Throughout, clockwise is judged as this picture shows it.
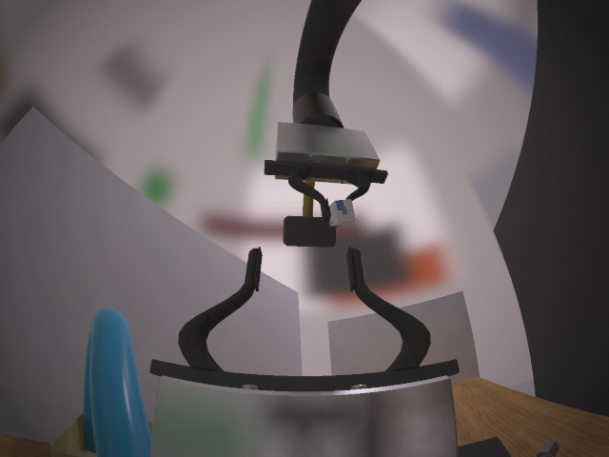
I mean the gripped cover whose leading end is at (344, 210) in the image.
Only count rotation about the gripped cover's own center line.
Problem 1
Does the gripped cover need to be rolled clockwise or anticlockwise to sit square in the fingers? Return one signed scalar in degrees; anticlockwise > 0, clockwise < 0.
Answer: -8
